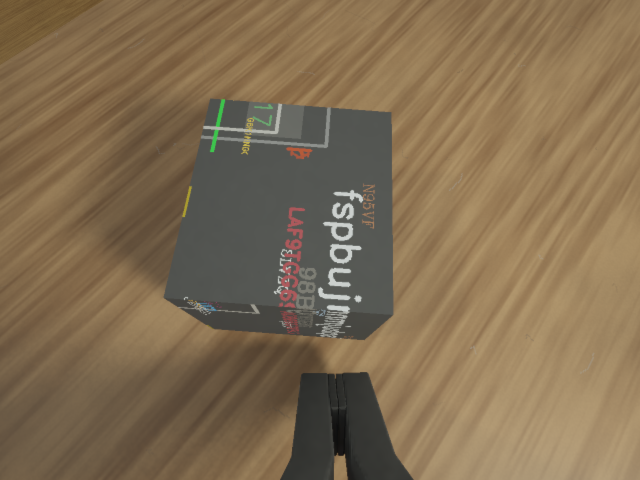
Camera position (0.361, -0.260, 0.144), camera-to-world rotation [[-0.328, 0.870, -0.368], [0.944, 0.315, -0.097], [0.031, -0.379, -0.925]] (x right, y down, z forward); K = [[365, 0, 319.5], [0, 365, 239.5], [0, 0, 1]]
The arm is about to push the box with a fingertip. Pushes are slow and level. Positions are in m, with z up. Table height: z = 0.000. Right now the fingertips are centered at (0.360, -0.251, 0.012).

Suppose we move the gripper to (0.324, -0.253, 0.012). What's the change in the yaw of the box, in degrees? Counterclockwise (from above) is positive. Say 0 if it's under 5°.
20

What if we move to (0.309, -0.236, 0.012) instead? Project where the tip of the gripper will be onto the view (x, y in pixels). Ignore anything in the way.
(414, 272)
